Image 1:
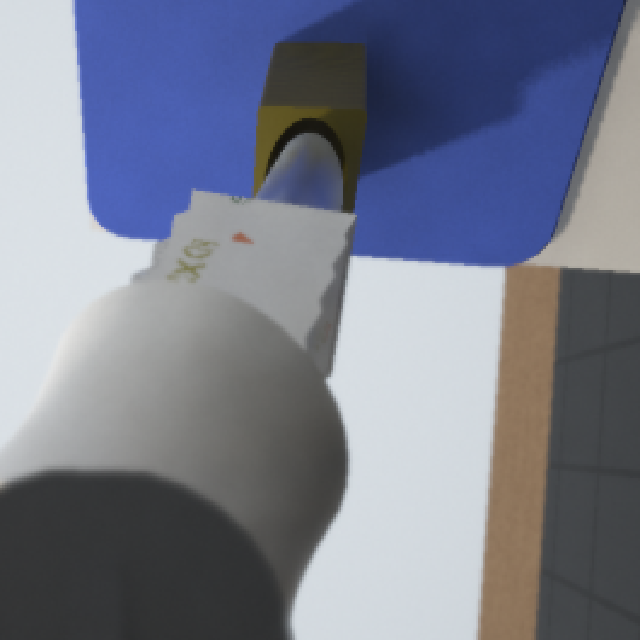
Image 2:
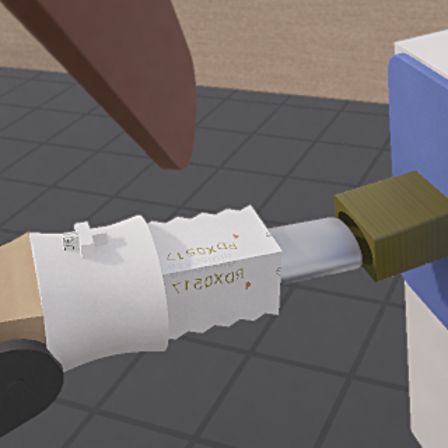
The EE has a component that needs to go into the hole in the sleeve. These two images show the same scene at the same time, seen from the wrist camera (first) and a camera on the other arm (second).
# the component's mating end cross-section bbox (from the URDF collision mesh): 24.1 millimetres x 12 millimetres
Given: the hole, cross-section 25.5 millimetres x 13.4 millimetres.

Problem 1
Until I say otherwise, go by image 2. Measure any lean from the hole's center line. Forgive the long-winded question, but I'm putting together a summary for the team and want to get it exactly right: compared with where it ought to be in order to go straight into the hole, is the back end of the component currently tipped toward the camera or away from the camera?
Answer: Toward

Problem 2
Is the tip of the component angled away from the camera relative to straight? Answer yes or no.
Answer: yes

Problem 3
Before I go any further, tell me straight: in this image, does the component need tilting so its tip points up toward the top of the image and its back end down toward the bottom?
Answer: Yes

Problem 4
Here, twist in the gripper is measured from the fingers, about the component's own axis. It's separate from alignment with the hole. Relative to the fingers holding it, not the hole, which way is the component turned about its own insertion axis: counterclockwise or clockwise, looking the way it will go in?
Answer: Counterclockwise

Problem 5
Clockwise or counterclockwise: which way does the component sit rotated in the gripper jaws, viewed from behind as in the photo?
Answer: Counterclockwise

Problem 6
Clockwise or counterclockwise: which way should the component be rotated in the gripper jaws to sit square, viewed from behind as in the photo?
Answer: Clockwise
